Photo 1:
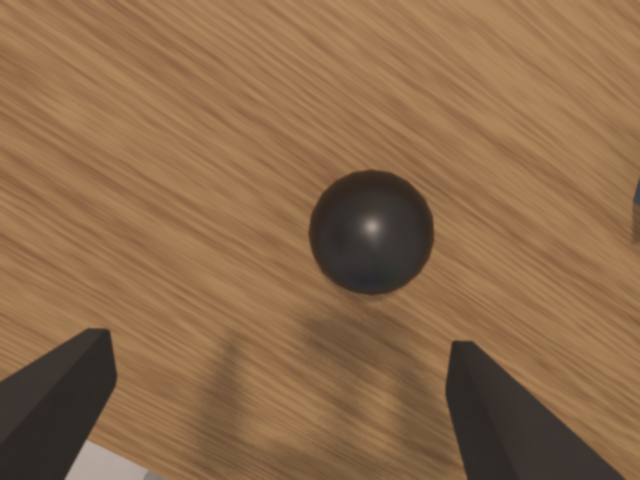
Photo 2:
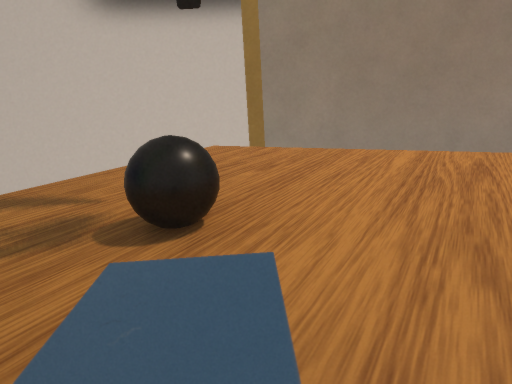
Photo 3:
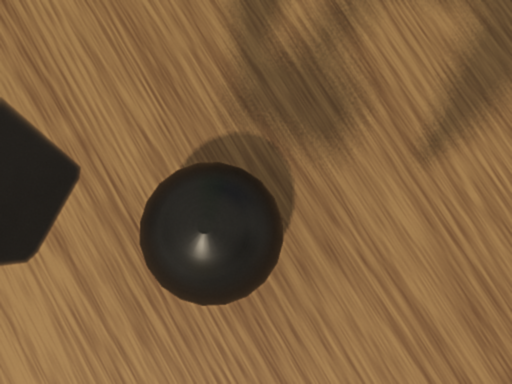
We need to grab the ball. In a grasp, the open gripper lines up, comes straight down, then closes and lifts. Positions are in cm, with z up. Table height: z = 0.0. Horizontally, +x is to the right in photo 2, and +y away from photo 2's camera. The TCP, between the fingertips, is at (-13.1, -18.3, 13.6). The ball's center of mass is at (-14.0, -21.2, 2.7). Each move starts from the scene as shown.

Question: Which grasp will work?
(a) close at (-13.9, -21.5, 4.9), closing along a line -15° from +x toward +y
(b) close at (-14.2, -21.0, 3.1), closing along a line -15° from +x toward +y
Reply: (b)

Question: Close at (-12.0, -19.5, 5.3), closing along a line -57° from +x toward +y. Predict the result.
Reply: The fingers miss it, and close on air.

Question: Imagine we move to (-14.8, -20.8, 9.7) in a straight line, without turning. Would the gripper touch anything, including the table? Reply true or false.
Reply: false

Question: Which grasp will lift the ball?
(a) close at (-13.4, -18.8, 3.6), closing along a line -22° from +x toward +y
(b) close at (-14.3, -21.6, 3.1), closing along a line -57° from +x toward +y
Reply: (b)

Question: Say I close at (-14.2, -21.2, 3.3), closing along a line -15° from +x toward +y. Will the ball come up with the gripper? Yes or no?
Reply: Yes

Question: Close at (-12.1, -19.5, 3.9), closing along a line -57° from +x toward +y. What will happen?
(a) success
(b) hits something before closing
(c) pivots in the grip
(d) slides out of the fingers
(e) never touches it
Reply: d

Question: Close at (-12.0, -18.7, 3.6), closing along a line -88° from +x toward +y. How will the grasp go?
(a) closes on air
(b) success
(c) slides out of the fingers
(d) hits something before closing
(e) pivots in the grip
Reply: d

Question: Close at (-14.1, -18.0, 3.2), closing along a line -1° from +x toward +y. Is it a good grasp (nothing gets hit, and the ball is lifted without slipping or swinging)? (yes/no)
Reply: no

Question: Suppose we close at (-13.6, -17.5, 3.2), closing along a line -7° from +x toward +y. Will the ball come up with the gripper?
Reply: No
